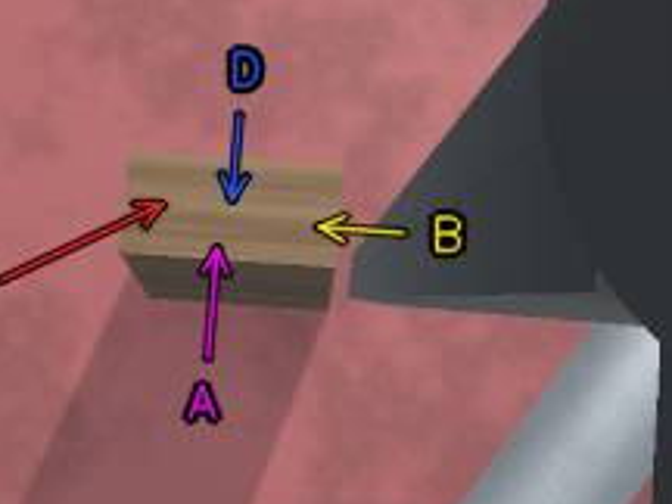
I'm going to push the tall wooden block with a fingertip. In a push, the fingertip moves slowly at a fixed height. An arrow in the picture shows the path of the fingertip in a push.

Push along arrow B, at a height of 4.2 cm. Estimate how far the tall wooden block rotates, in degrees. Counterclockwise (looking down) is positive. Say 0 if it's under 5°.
0
